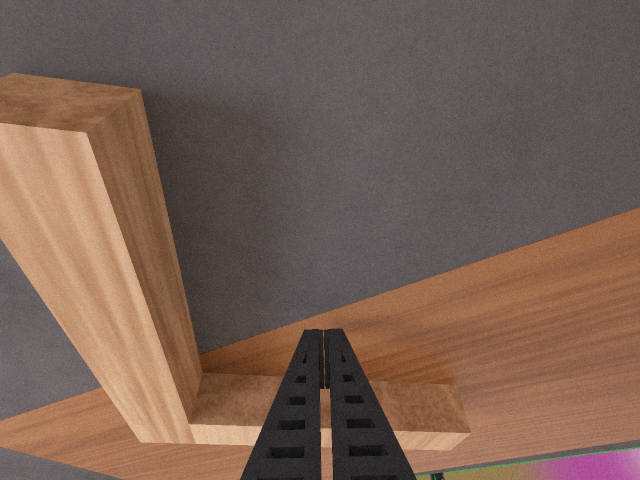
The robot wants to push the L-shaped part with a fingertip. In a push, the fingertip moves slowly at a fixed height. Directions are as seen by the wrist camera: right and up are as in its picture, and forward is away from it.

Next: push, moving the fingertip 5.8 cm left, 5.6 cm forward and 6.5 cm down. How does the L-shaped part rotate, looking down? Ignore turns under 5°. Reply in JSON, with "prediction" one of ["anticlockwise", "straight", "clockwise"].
{"prediction": "clockwise"}
